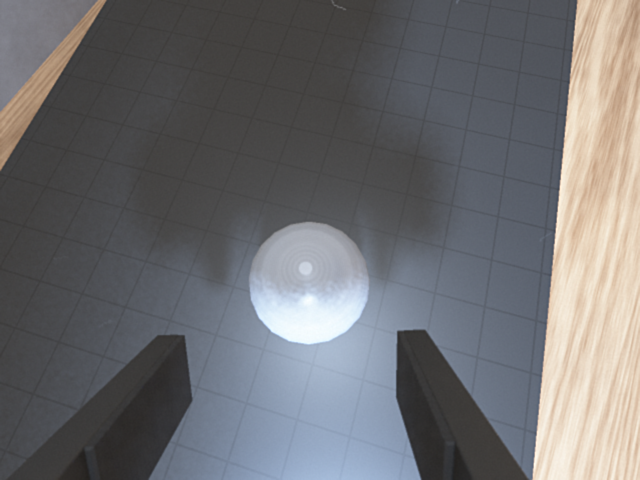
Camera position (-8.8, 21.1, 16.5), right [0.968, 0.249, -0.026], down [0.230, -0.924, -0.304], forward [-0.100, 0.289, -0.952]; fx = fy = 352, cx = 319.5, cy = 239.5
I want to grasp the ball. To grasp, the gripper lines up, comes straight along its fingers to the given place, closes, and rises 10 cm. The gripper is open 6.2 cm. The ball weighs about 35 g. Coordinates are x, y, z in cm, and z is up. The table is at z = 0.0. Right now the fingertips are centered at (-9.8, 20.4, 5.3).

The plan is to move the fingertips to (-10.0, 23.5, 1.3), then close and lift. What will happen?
It's held firmly, and lifts cleanly.

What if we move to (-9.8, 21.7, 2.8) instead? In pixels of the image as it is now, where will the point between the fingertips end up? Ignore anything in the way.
(308, 328)

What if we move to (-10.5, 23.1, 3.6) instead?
(297, 285)

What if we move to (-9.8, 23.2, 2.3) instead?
(318, 292)

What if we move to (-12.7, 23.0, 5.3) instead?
(229, 261)

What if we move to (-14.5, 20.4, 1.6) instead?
(192, 332)

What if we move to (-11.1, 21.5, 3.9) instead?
(270, 323)
